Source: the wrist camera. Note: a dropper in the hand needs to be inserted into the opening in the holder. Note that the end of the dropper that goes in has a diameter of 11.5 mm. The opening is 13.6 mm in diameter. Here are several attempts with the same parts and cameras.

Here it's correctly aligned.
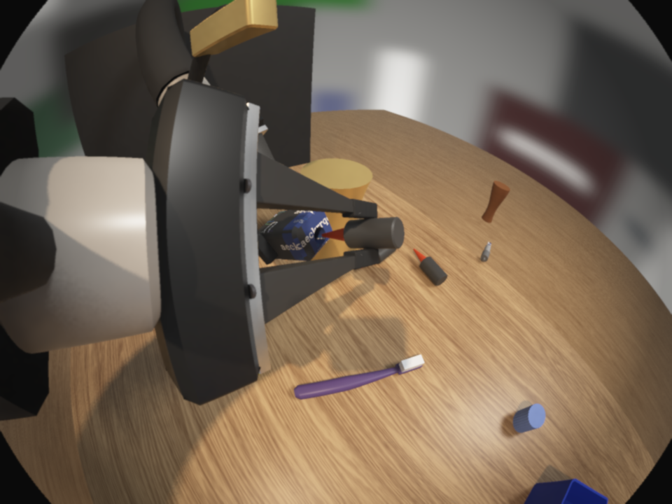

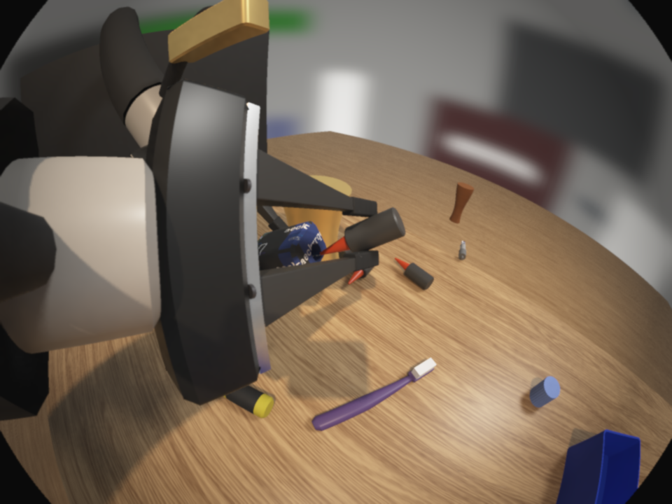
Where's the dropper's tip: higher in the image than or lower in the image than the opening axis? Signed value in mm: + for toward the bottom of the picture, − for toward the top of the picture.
1.8
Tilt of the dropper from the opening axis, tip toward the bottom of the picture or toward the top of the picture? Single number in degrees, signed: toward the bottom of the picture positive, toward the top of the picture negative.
11
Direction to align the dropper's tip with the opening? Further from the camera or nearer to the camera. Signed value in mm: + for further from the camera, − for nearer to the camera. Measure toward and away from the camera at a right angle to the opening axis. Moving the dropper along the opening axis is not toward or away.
-4.2
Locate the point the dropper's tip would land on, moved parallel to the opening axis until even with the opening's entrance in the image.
(319,253)
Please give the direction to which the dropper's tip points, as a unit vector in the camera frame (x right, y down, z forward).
[-0.83, 0.34, 0.43]

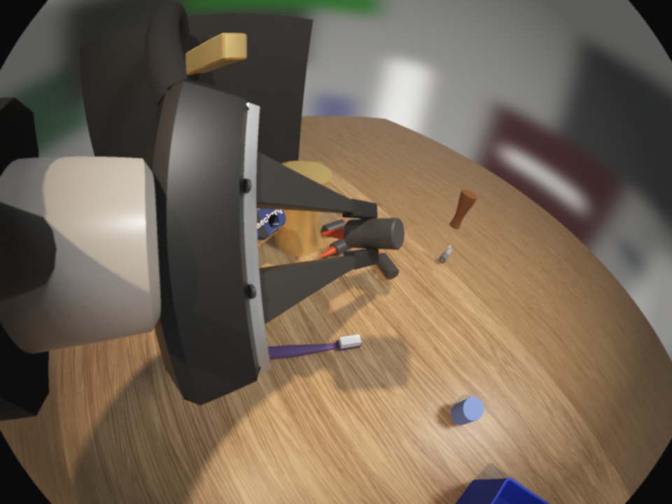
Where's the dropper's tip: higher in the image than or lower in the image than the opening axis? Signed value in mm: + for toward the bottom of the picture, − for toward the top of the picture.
11.5
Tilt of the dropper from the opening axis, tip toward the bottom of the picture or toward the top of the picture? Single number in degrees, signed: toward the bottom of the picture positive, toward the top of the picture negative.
1
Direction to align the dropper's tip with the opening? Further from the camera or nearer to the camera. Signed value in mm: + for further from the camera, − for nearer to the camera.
5.0
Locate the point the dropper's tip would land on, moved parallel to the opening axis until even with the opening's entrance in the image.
(270,233)
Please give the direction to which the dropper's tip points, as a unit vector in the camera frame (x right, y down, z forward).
[-0.80, -0.04, 0.60]

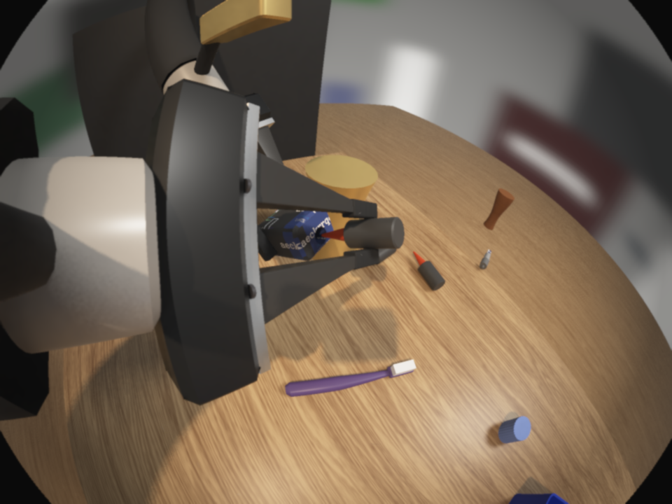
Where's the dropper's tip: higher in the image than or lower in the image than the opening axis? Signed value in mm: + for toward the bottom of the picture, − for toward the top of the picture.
-0.2
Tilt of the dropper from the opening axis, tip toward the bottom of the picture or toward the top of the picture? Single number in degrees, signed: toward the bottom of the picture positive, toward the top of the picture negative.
4
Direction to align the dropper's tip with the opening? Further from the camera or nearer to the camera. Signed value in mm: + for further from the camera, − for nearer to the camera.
-1.6
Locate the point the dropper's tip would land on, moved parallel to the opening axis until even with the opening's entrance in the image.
(322,235)
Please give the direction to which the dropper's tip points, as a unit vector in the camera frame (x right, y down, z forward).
[-0.80, -0.01, 0.60]

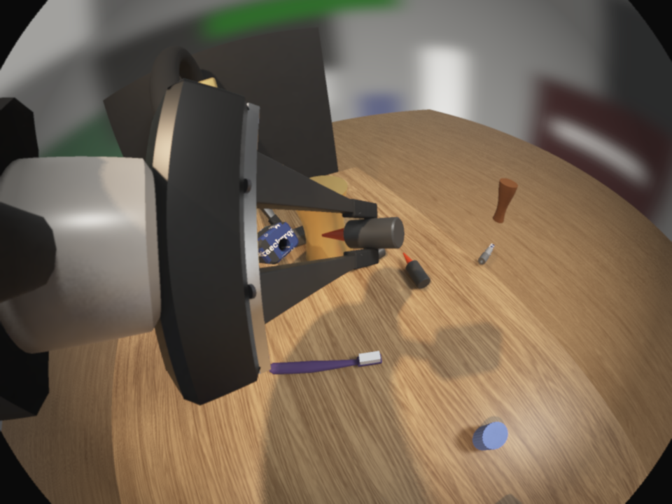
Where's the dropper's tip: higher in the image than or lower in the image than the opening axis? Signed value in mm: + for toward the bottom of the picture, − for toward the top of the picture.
-5.2
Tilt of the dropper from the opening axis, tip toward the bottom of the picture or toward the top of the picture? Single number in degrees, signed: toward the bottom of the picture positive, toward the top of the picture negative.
-3
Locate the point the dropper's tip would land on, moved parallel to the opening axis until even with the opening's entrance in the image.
(283,239)
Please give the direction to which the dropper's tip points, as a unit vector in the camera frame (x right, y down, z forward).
[-0.80, -0.01, 0.60]

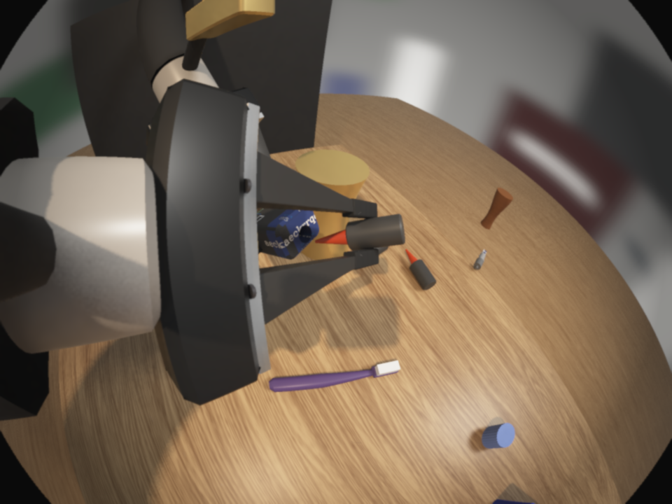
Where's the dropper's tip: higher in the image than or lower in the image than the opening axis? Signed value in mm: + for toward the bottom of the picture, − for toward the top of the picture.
4.5
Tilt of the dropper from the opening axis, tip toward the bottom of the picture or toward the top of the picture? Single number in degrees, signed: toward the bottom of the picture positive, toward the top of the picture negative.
15
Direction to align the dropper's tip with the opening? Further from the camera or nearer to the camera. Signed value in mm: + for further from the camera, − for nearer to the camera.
0.3
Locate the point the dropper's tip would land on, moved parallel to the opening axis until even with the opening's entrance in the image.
(304,240)
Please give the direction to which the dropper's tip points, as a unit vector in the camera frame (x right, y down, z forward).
[-0.93, 0.12, 0.35]
